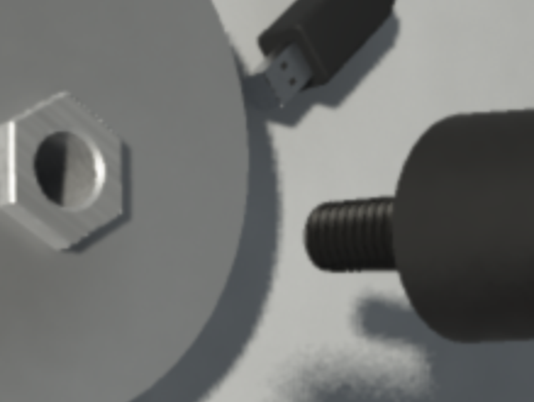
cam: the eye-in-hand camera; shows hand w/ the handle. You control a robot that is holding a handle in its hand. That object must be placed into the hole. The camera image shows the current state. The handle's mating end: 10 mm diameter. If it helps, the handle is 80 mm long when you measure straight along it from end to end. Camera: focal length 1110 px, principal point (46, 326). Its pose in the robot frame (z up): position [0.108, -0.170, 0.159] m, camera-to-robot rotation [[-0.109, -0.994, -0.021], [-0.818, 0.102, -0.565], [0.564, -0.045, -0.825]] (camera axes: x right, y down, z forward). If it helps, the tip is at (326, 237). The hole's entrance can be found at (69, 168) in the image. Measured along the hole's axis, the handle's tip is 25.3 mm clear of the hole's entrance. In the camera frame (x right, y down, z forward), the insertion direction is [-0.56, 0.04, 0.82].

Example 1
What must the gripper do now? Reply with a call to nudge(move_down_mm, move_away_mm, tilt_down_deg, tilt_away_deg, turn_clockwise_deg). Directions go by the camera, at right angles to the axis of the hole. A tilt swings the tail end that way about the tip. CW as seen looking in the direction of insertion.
nudge(-16.8, -22.5, -3, 3, 0)
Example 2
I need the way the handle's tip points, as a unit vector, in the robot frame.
[0.06, -0.04, -1.00]
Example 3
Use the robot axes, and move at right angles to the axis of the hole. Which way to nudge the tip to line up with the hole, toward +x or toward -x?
+x
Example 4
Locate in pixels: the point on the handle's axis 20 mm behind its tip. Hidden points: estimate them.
(448, 230)
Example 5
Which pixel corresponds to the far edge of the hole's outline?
(99, 163)
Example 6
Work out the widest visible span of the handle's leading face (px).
69 px
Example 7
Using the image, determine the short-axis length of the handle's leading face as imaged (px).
48 px
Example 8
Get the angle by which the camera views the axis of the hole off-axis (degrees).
37 deg
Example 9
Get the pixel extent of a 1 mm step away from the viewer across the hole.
5.5
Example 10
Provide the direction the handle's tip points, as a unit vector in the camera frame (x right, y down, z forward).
[-0.54, -0.02, 0.84]
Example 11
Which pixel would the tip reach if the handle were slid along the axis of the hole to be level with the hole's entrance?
(203, 255)
